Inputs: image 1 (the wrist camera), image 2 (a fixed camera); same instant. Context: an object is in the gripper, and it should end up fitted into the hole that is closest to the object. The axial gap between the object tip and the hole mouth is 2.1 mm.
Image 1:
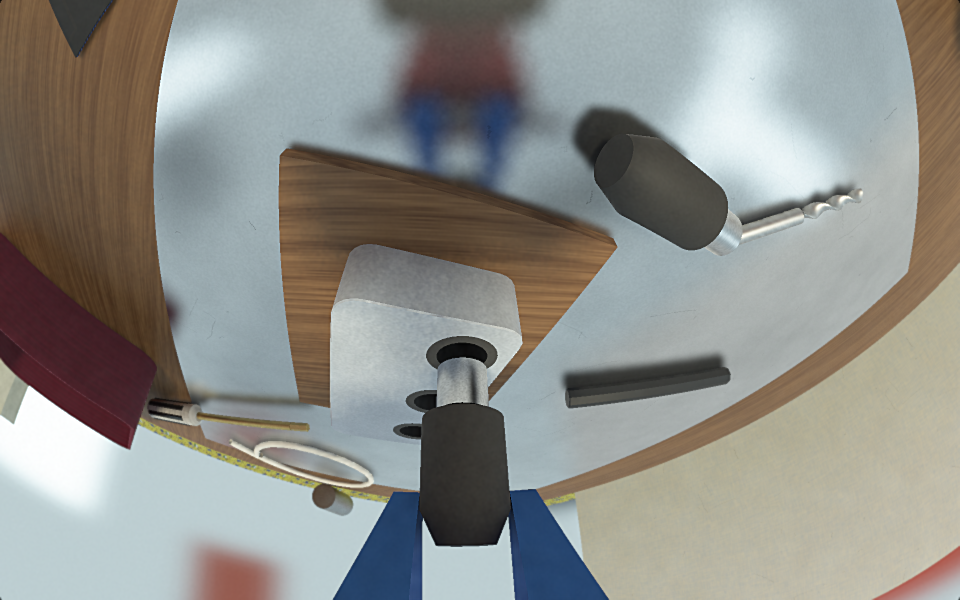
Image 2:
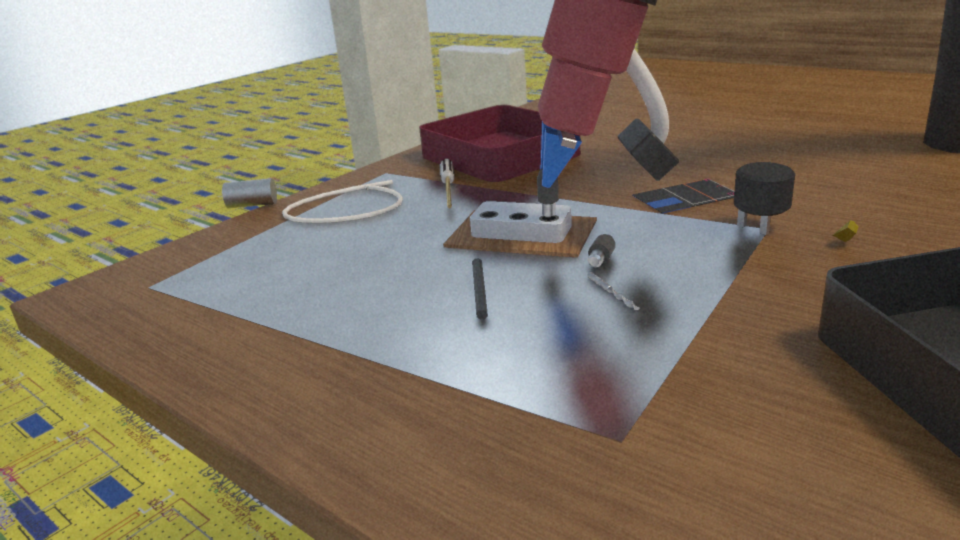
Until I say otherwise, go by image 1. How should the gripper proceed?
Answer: It's lined up and straight, so guide it straight in.

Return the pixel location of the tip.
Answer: [462, 364]

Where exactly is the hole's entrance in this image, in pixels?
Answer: [461, 356]

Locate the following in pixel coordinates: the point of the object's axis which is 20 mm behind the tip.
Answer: [463, 447]

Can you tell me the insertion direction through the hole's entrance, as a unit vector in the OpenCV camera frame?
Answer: [-0.04, -0.75, 0.66]

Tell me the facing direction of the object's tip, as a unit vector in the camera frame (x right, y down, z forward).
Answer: [-0.04, -0.75, 0.66]

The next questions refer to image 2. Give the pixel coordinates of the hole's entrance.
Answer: [549, 218]

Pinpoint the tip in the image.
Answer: [548, 215]

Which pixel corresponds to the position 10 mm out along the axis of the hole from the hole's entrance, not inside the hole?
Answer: [548, 206]

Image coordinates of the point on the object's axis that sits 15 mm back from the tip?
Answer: [548, 199]

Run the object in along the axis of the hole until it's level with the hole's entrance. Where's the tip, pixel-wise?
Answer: [549, 218]

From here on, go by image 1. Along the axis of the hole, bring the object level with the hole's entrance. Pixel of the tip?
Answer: [461, 356]
